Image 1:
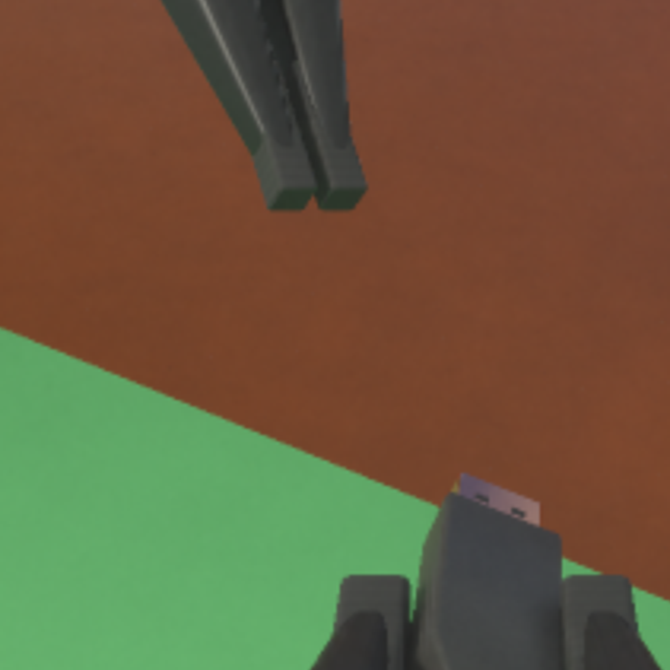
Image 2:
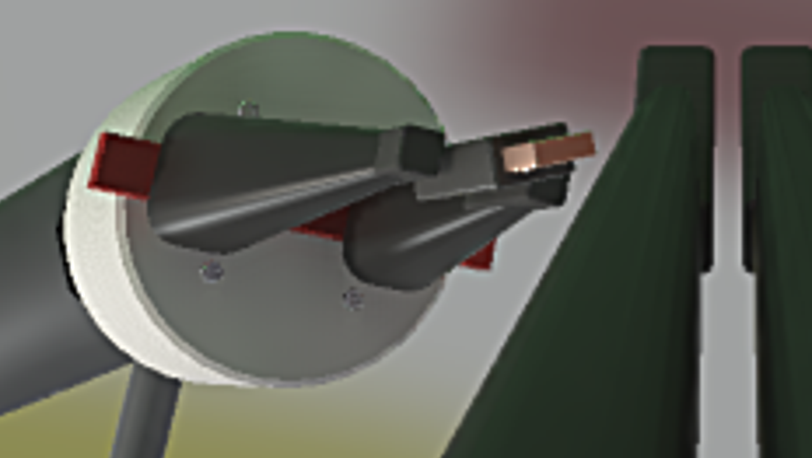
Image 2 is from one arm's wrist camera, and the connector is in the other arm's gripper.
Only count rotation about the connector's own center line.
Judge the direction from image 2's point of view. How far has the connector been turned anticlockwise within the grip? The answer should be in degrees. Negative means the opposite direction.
23

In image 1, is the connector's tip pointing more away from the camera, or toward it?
Away

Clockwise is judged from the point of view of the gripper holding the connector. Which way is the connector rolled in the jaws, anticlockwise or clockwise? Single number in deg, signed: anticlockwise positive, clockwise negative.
-23

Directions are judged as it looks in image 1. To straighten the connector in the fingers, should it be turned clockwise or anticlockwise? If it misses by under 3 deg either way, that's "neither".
Anticlockwise
